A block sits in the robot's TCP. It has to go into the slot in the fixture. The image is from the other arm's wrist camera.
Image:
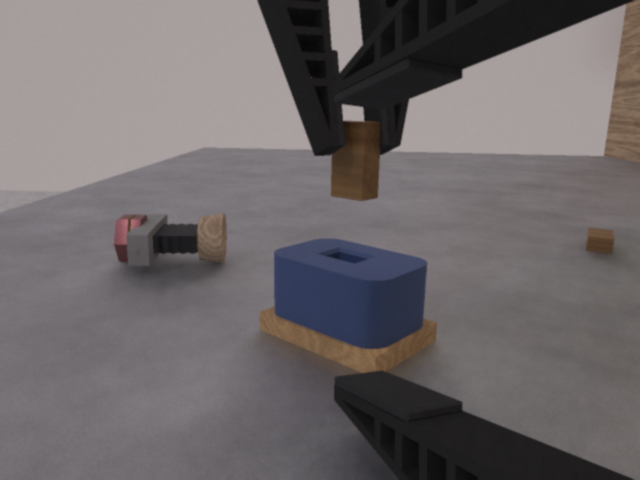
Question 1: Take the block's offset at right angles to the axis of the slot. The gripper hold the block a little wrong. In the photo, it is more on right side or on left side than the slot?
Right side

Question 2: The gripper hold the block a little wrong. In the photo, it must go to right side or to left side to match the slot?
Left side

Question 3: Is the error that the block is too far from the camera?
Yes

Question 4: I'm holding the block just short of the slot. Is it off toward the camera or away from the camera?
It's off away from the camera.

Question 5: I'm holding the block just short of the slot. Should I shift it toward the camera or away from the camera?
I should shift it toward the camera.
